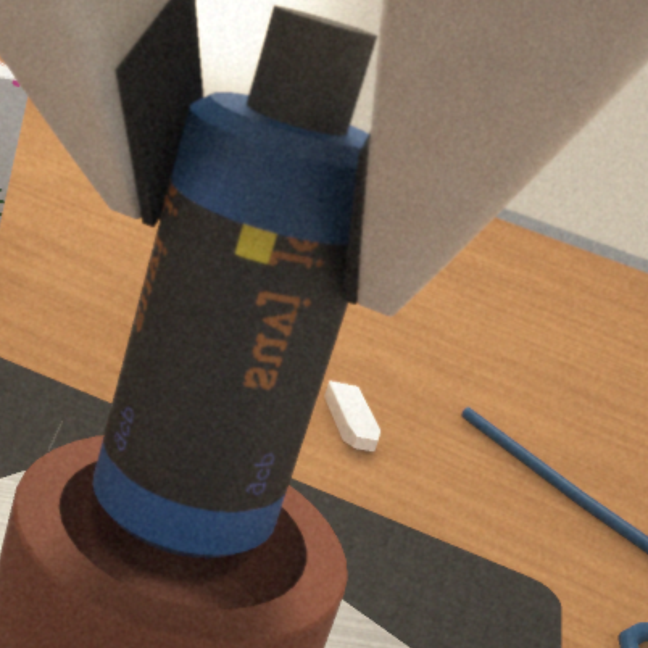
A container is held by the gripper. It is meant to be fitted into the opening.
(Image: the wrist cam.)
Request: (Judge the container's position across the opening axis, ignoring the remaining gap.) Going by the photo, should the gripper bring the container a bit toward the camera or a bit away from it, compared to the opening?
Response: A bit toward the camera, 3 mm.

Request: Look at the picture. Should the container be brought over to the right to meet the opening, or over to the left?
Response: right

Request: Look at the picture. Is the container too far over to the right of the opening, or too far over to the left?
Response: left

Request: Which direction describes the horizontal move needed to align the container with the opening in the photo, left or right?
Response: Right
